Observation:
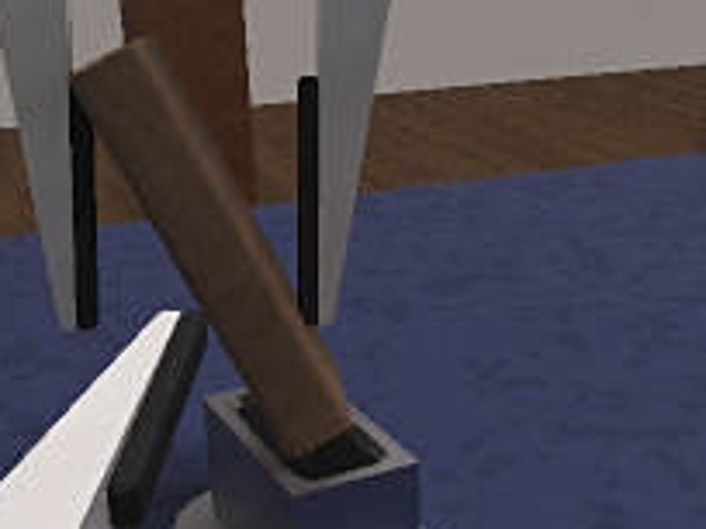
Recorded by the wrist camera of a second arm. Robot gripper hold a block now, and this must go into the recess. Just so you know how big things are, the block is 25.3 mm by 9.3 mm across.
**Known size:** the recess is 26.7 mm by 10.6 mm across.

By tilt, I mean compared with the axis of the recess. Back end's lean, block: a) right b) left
b

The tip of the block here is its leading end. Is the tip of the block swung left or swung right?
It's swung right.

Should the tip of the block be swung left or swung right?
It should be swung left.

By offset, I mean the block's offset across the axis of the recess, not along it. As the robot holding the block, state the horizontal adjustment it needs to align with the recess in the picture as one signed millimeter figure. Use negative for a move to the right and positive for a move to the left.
+2 mm

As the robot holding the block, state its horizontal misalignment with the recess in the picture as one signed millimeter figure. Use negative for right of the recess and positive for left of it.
-2 mm

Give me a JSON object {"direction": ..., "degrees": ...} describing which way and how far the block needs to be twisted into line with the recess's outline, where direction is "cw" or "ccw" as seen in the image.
{"direction": "ccw", "degrees": 19}

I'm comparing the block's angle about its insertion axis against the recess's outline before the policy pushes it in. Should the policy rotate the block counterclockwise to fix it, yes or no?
Yes.

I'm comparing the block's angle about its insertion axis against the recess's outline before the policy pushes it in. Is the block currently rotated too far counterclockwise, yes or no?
No.

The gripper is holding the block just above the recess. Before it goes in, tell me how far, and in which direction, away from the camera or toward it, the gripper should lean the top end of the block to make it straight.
3 degrees, toward the camera
